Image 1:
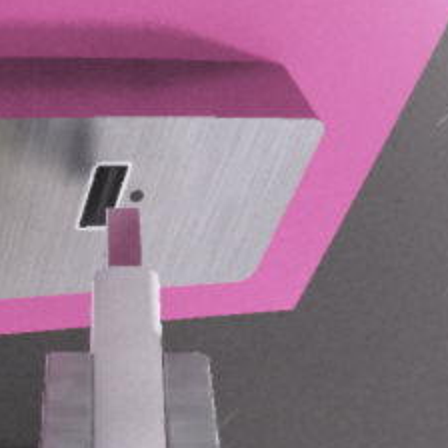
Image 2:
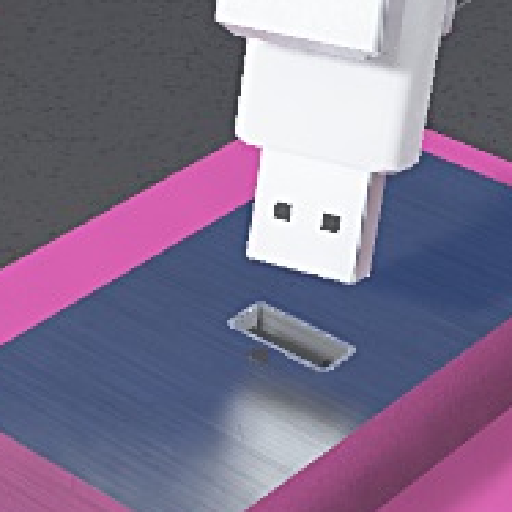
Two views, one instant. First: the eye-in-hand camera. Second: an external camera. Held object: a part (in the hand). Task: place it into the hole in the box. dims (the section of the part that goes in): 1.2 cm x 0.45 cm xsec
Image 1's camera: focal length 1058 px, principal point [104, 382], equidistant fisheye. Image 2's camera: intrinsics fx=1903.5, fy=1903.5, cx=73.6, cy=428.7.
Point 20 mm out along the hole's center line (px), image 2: [302, 169]
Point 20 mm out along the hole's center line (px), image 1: [147, 300]
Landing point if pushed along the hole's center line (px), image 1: [102, 190]
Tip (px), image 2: [307, 266]

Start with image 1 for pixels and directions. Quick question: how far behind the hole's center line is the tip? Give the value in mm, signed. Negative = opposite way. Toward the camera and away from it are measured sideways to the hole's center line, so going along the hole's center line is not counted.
-1.2

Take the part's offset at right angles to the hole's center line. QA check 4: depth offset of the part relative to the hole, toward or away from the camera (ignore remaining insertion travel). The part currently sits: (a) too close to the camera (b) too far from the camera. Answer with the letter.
a
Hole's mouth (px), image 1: [103, 196]
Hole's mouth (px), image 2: [291, 336]
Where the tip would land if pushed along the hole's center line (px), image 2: [302, 338]
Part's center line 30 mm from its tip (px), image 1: [125, 425]
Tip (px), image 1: [121, 235]

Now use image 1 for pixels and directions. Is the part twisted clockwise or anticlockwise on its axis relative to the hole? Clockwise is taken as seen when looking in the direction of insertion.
Anticlockwise
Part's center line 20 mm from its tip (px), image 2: [337, 72]
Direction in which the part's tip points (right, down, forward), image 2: [-0.10, 0.92, 0.37]
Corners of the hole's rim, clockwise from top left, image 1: [97, 165], [129, 164], [108, 226], [77, 227]
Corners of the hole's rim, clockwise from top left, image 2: [230, 323], [260, 304], [352, 349], [323, 369]

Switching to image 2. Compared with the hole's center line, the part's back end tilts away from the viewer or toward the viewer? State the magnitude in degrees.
Away, 16°

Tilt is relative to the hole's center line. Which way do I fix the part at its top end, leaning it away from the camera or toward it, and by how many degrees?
Toward the camera, 16°
